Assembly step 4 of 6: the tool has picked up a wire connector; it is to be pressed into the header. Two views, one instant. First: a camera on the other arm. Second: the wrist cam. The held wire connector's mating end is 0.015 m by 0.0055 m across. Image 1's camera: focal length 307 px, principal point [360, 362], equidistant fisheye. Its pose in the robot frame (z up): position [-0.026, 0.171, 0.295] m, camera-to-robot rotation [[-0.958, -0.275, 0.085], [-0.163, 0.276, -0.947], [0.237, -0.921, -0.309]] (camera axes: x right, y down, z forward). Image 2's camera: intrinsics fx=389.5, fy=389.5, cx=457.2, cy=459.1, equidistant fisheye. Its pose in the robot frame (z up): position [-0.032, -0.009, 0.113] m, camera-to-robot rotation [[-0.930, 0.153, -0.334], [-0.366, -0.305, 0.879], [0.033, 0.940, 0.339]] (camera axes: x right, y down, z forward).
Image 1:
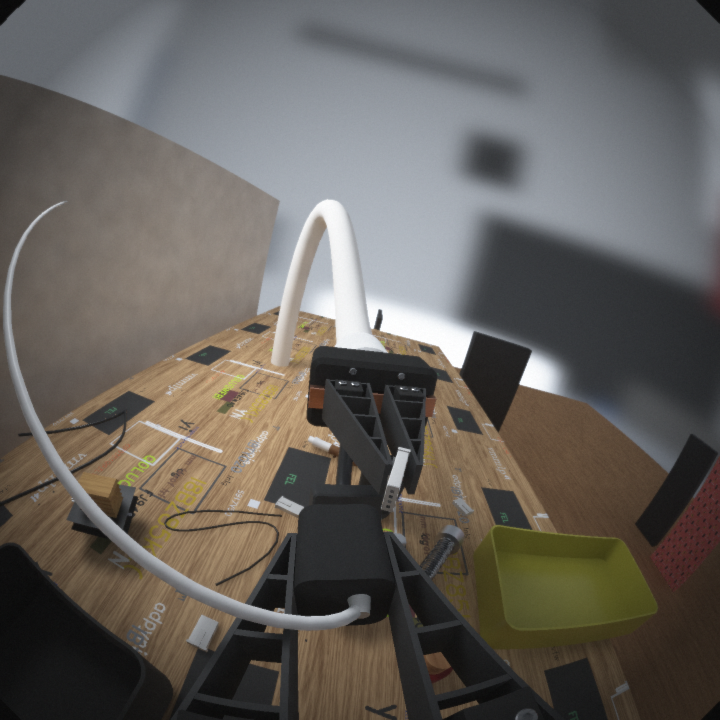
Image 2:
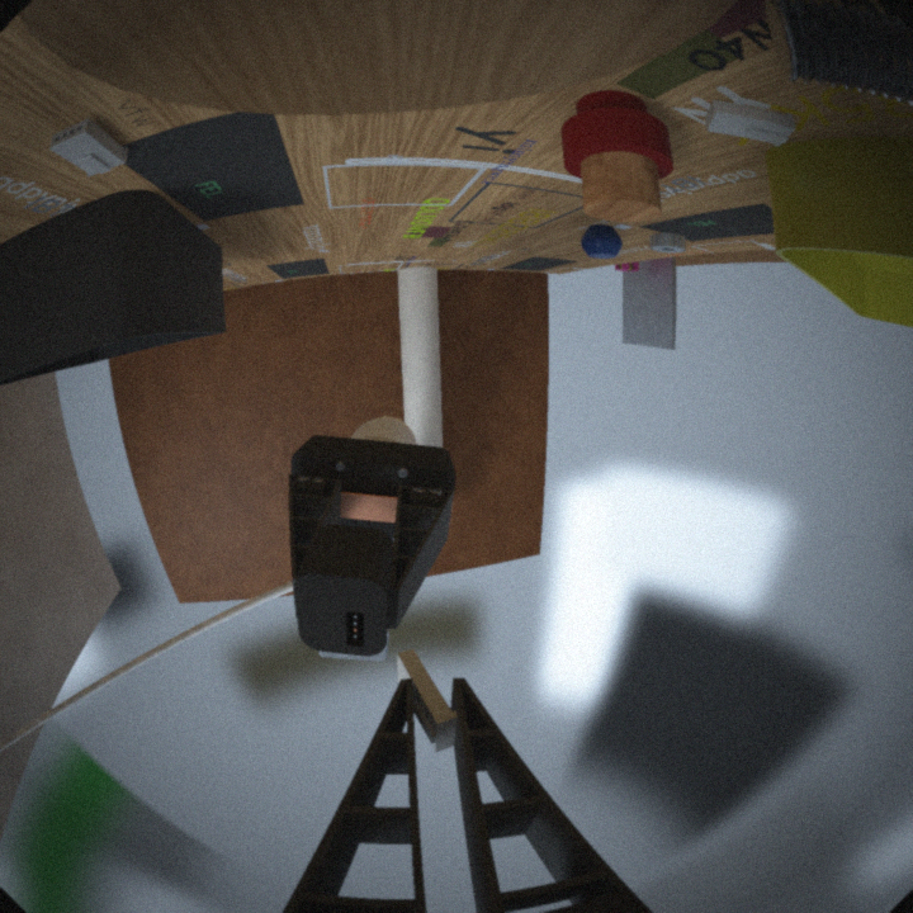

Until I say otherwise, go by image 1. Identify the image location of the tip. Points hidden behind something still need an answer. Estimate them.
[390, 499]

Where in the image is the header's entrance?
[350, 526]

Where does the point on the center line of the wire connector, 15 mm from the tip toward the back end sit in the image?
[396, 478]

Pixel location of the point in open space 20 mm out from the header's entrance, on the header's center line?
[346, 493]

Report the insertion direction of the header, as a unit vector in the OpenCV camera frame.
[0.10, 0.29, -0.95]

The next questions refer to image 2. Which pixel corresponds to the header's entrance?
[354, 629]

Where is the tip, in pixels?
[405, 665]

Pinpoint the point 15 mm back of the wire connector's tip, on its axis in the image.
[425, 700]

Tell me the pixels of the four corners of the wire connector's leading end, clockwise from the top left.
[396, 652], [413, 648], [413, 678], [398, 682]

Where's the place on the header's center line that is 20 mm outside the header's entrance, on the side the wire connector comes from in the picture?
[347, 674]

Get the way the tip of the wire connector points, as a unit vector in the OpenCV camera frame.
[-0.46, -0.31, 0.83]

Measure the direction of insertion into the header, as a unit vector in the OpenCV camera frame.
[-0.11, -0.29, 0.95]

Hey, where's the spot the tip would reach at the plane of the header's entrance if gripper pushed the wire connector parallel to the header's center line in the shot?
[405, 642]

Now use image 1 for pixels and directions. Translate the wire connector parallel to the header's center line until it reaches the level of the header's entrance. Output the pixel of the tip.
[395, 517]

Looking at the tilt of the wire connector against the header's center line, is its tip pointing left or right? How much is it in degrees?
21 degrees left

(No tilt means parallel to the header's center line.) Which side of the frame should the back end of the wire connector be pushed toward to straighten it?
Left

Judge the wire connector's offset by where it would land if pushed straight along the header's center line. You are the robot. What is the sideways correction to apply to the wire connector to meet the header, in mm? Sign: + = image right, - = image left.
-17 mm

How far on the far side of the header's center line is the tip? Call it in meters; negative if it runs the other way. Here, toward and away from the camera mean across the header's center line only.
0.000

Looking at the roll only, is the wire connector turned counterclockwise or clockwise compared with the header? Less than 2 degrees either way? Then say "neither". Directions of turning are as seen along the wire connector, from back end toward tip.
Counterclockwise

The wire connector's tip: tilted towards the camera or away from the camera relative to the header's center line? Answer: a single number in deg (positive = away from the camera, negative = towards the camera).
-4

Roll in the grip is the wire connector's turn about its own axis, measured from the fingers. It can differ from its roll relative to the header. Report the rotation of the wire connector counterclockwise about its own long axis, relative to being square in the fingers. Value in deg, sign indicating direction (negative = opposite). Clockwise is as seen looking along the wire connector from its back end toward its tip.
0
